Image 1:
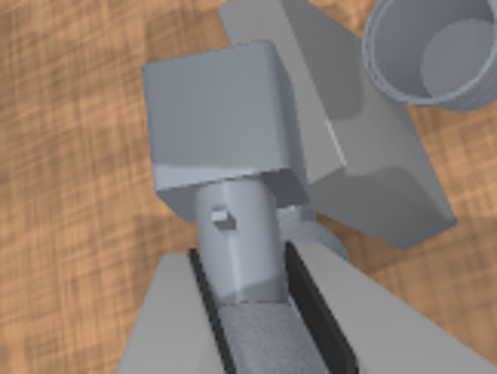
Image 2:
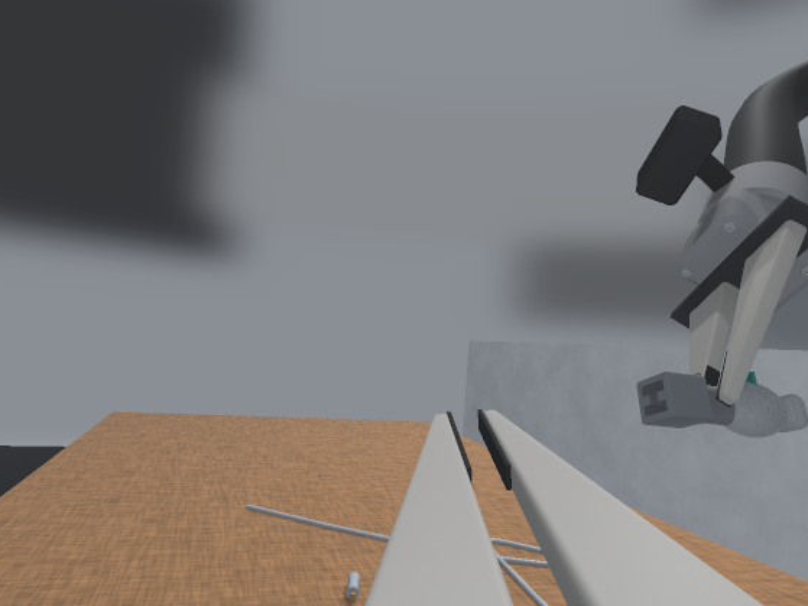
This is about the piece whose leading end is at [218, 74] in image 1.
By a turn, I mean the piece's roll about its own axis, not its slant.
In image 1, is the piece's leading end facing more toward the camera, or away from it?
away

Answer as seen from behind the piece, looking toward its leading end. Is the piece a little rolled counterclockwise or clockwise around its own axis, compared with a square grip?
counterclockwise

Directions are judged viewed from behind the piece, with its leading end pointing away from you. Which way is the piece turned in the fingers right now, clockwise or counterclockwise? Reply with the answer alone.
counterclockwise

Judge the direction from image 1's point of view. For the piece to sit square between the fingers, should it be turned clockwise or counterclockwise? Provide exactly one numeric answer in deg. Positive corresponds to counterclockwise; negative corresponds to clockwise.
-18
